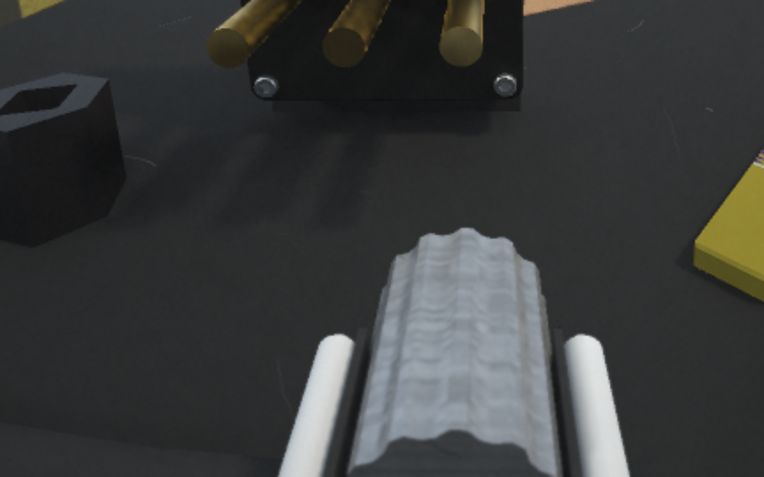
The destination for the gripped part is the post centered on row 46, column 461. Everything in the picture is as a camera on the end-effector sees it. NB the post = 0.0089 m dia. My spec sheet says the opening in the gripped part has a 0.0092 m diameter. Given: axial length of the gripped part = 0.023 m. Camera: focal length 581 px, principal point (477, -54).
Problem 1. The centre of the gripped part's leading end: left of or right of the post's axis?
right
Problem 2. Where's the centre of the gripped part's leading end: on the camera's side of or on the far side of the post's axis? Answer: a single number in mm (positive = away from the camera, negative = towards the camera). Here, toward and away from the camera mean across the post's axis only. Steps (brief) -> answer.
Leading end at (463, 297), post at (461, 46)
Gap along the axis ≈ 51.3 mm
Pushed straight on, it lands at (472, 97)
Its miss has a component of 49.8 px away from the camera
Scale that way ≈ 4.41 px/mm
Offset = 49.8 / 4.41 = 11.3 mm
Final answer: +11.3
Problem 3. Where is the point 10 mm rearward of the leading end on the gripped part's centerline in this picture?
(459, 373)
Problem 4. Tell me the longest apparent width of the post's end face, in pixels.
43
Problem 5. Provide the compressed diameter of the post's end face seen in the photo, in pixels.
40
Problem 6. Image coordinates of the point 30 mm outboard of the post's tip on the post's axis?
(453, 124)
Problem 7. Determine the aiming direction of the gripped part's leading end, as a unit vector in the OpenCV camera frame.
[0.01, -0.24, 0.97]
